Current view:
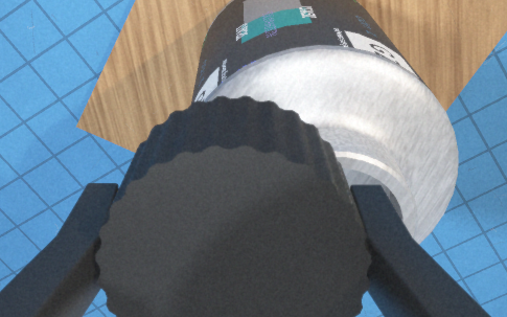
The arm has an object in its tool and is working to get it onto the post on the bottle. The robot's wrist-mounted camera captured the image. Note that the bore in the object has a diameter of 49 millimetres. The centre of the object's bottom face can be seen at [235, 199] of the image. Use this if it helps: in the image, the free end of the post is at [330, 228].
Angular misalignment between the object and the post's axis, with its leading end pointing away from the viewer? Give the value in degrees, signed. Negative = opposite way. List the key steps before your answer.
Leading end at [235, 199]
20 mm back along its center line: [233, 255]
If it were straight, that would be at [234, 263]
The difference has a component of 8.2 px toward the viewer
At about 3.91 px/mm, that's 8.2 / 3.91 = 2.1 mm
Its back end leans asin(2.1 / 20) = 6° that way, so its leading end points away from the viewer
Answer: 6
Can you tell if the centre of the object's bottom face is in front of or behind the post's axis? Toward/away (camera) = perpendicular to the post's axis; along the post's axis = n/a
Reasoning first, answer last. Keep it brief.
Leading end at [235, 199], post at [330, 228]
Gap along the axis ≈ 9.4 mm
Pushed straight on, it lands at [235, 175]
Its miss has a component of 63.1 px toward the viewer
Scale that way ≈ 3.13 px/mm
Offset = 63.1 / 3.13 = 20.2 mm
Answer: in front
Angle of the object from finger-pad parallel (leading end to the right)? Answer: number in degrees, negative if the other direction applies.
1
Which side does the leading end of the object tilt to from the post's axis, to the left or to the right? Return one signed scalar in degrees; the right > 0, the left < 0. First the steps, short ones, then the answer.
Leading end at [235, 199]
20 mm back along its center line: [233, 255]
If it were straight, that would be at [234, 263]
The difference has a component of 0.3 px to the left
At about 4.92 px/mm, that's 0.3 / 4.92 = 0.1 mm
Its back end leans asin(0.1 / 20) = 0° that way
Answer: 0
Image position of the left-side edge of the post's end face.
[247, 237]
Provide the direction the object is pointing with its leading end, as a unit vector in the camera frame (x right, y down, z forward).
[0.03, -0.24, 0.97]
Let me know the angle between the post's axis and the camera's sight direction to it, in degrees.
42°
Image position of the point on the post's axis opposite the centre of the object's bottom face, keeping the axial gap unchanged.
[336, 255]
